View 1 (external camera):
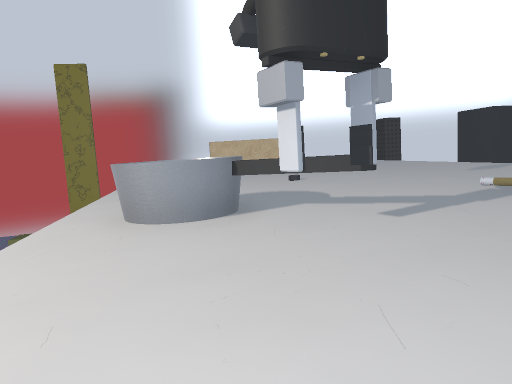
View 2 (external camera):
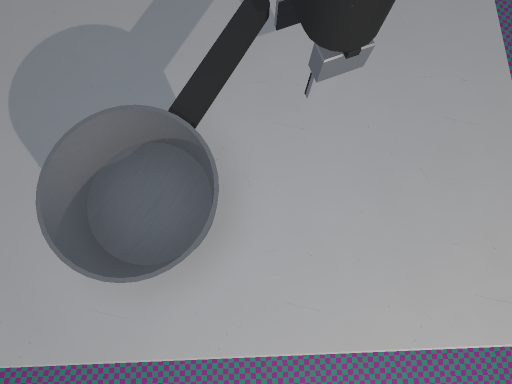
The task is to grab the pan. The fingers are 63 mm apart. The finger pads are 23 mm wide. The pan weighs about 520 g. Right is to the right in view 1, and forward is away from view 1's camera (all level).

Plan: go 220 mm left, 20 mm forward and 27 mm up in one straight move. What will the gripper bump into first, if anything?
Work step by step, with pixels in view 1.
Path of the gripper's tip: (330, 167) to (50, 150)
Height above the table: 45 mm to 72 mm
Nothing is in the way.
Answer: Nothing
